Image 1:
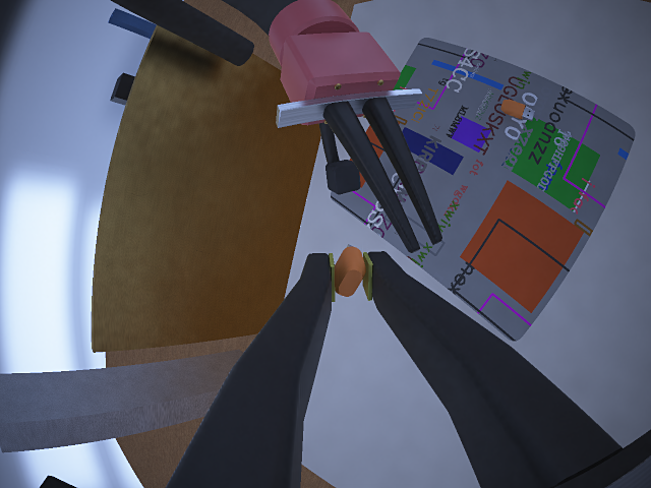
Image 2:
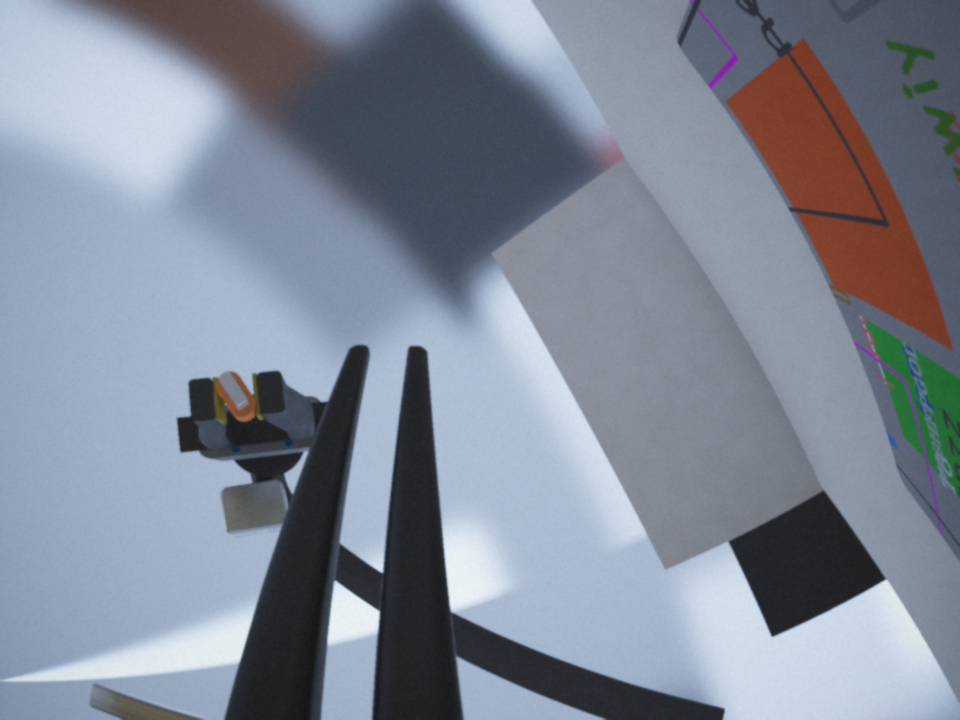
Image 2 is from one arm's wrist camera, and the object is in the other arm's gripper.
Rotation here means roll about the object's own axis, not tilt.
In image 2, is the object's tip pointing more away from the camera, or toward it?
Toward
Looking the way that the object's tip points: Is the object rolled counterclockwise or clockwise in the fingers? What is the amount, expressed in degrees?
29 deg clockwise
